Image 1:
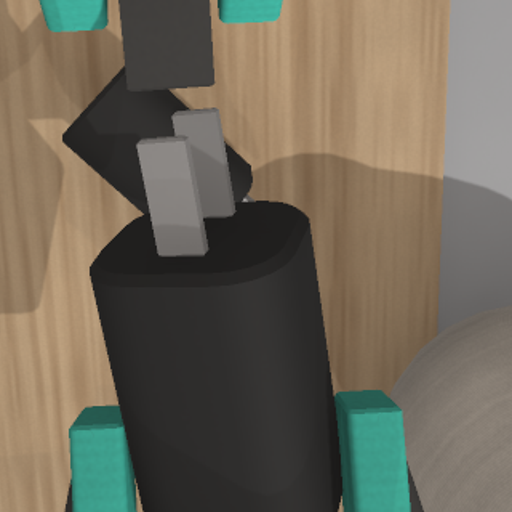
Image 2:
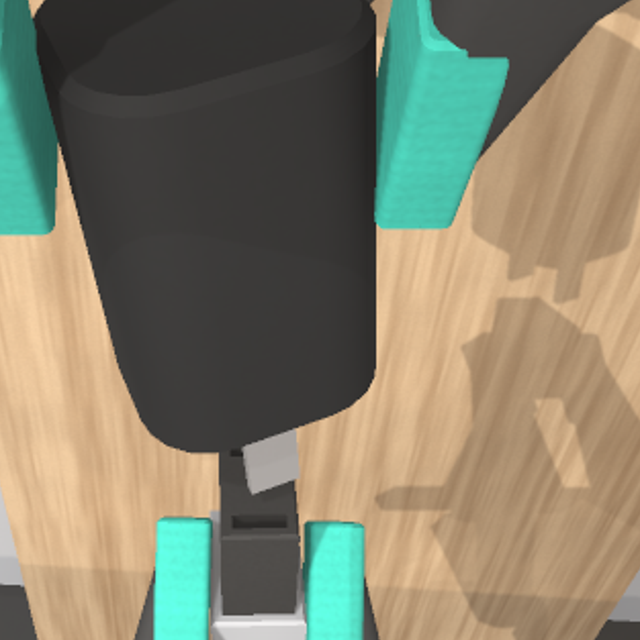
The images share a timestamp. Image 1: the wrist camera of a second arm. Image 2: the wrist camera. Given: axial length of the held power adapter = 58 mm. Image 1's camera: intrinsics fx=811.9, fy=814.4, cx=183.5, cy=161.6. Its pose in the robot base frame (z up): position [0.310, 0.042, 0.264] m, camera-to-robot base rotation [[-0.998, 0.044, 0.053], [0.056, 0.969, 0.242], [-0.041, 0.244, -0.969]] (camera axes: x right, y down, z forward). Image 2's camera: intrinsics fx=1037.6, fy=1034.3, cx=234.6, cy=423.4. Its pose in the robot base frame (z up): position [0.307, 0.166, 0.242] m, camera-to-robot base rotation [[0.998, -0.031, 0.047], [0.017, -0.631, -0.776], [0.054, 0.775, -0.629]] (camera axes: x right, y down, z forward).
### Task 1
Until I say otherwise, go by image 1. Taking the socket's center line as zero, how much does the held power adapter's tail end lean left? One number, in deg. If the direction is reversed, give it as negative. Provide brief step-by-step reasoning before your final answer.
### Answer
Tip at [179, 123]
50 mm back along its center line: [239, 454]
If it were straight, that would be at [204, 440]
The difference has a component of 33.0 px right
At about 6.77 px/mm, that's 33.0 / 6.77 = 4.9 mm
Its tail end leans asin(4.9 / 50) = 6° that way, so its tip points left
Final answer: -6

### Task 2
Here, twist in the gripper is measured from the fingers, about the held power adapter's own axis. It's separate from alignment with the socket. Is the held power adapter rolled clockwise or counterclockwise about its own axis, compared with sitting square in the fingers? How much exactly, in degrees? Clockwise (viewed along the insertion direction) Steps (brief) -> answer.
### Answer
Across its tip, its midline runs from [156, 125] to [202, 121]
Square in the fingers, that would run from [155, 127] to [203, 119]
So it's rolled about 19° counterclockwise
Final answer: 19° counterclockwise

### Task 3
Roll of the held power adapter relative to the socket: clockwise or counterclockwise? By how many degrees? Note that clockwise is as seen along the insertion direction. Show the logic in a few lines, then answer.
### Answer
Across its tip, its midline runs from [156, 125] to [202, 121]
Matched to the socket, that would run from [155, 127] to [203, 119]
So it's rolled about 19° counterclockwise
Final answer: 19° counterclockwise

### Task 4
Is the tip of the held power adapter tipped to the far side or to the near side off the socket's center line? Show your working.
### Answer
Tip at [179, 123]
50 mm back along its center line: [239, 454]
If it were straight, that would be at [204, 440]
The difference has a component of 19.2 px to the near side
At about 4.67 px/mm, that's 19.2 / 4.67 = 4.1 mm
Its tail end leans asin(4.1 / 50) = 5° that way, so its tip points to the far side
Final answer: Far side

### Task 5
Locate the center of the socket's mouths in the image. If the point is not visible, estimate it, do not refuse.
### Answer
[172, 70]

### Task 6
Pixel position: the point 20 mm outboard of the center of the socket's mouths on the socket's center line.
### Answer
[184, 215]

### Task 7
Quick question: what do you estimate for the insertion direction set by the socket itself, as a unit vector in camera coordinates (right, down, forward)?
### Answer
[-0.07, -0.93, -0.36]

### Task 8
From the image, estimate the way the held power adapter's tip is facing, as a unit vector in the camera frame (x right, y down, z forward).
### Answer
[-0.17, -0.94, -0.28]

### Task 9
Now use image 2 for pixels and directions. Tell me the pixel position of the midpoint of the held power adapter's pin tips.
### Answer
[255, 447]

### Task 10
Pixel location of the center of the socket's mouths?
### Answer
[257, 484]

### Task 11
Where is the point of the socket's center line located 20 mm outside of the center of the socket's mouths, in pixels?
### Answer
[259, 370]

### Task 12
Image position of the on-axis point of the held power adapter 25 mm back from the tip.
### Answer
[235, 300]

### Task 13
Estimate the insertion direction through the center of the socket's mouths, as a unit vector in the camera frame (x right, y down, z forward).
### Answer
[0.00, 0.72, 0.69]

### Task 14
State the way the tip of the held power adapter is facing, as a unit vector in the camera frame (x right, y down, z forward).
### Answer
[0.10, 0.66, 0.75]

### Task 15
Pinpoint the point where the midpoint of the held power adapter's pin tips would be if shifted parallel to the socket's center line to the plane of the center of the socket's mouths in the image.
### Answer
[255, 485]

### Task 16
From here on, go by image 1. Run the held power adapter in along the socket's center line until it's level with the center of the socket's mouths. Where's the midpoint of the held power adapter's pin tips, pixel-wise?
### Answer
[175, 69]

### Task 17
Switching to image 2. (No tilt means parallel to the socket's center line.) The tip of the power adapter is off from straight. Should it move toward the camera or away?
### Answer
toward

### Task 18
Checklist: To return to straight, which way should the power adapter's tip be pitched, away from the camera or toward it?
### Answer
The tip should be pitched 5° toward the camera.
